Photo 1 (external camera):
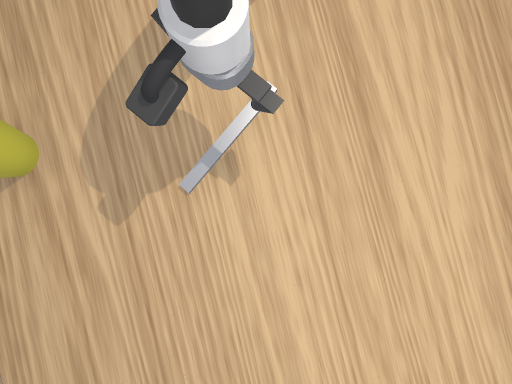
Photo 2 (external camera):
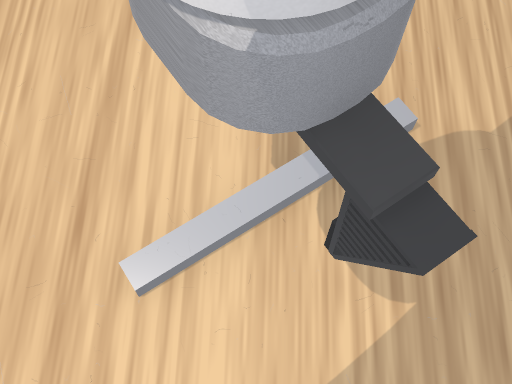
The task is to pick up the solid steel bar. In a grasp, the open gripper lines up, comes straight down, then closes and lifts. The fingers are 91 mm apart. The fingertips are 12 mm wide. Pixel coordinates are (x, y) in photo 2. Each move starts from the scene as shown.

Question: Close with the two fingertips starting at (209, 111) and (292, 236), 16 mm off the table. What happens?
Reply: The fingers miss it, and close on air.

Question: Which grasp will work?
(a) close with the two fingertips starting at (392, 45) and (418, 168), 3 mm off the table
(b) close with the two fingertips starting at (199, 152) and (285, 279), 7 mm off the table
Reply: (b)

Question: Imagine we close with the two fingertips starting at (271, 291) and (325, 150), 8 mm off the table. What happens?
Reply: A finger hits the solid steel bar on the way in.

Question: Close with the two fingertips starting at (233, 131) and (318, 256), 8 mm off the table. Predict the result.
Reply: It's held firmly, and lifts cleanly.

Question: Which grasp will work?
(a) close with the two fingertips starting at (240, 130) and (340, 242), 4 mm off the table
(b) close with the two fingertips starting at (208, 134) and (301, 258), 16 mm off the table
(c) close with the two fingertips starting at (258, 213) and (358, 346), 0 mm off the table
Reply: (a)

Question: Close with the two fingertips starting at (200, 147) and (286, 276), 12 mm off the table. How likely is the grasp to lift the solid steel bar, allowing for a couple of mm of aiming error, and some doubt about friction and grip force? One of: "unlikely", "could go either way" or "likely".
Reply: could go either way
